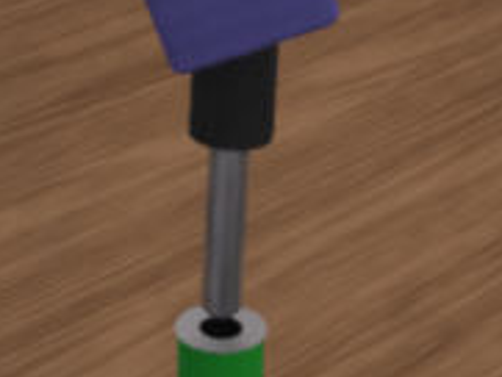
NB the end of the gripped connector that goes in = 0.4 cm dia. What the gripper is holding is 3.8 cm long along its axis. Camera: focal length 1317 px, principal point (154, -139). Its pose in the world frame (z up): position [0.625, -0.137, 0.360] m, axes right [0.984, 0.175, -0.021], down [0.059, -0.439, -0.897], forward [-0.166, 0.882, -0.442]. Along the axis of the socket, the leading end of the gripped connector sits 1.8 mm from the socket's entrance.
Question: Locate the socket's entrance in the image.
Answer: (220, 328)
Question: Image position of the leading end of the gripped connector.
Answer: (220, 310)
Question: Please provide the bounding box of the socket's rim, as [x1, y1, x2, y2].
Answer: [198, 316, 243, 339]
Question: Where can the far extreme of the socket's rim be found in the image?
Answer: (221, 316)
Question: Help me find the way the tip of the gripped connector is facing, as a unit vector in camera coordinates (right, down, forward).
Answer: [-0.04, 0.98, 0.19]
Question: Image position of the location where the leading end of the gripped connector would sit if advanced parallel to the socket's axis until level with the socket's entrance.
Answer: (220, 328)
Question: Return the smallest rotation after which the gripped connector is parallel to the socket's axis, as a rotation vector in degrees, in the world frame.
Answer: [0, -2, 1]
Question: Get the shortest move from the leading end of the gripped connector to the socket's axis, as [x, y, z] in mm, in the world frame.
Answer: [0.0, 0.0, 0.0]
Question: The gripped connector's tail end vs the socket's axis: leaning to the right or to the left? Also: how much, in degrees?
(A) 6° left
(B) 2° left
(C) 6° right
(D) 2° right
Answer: D
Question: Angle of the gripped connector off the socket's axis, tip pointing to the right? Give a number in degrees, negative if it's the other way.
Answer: -2
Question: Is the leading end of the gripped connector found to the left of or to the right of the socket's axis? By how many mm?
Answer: 0 mm
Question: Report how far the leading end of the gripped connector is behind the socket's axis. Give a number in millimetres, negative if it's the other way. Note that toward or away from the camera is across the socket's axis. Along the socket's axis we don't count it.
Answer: 0
